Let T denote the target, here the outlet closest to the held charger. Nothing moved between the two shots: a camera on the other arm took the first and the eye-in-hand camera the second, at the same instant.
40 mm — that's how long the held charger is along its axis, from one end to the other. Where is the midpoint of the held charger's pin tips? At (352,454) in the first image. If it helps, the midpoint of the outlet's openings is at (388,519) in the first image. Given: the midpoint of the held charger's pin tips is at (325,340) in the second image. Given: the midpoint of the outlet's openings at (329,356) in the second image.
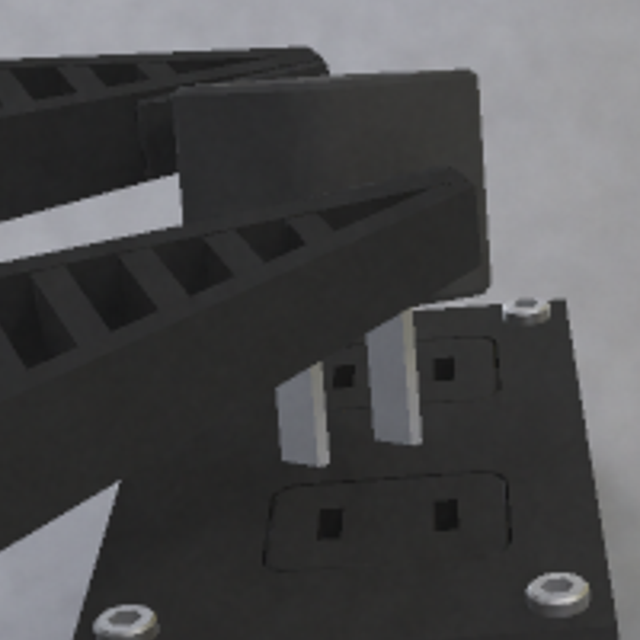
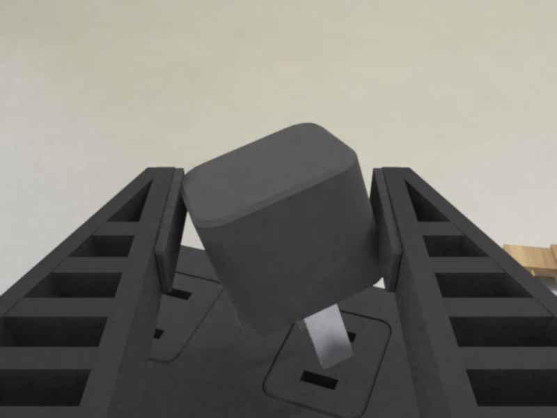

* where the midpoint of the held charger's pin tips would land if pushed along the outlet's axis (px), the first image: (360,524)
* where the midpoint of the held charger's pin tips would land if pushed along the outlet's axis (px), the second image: (327,368)
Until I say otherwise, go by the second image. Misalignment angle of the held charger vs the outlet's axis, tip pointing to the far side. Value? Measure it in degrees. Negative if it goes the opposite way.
-6
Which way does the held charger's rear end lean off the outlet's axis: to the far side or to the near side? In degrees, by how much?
far side, 6°
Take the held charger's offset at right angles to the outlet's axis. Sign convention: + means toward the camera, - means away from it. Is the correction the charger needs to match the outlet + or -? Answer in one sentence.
The correction is -.
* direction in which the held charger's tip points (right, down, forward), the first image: [0.06, 0.98, 0.19]
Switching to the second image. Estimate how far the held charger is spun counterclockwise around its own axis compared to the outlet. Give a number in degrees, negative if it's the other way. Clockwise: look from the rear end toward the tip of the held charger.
42
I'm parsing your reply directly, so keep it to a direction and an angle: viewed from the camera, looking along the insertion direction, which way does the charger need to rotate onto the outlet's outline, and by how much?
clockwise 42°
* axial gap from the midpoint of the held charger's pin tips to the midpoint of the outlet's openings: 8.4 mm
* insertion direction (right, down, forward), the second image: [0.09, 0.81, 0.59]
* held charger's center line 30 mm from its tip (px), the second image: (279,215)
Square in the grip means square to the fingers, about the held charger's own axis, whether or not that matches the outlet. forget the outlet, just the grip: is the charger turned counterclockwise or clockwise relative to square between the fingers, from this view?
counterclockwise
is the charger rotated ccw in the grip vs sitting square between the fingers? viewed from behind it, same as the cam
yes
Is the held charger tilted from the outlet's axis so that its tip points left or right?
right
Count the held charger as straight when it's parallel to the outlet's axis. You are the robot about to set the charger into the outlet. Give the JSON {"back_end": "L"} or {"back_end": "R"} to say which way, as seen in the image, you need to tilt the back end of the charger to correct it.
{"back_end": "R"}
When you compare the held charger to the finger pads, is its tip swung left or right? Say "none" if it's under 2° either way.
right
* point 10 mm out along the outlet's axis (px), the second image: (327,323)
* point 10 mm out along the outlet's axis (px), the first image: (379,436)
